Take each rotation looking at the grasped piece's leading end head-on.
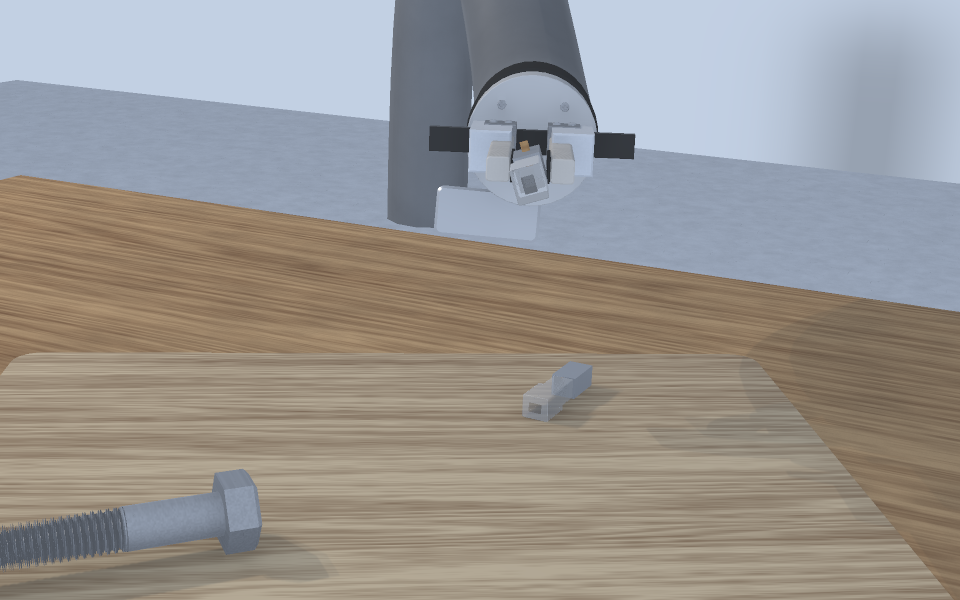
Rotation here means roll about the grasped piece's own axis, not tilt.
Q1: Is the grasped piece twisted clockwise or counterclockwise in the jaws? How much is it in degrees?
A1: Counterclockwise, 18°
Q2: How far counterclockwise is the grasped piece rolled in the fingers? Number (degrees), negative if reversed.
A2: +18
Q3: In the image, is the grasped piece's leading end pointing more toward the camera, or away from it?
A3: Toward
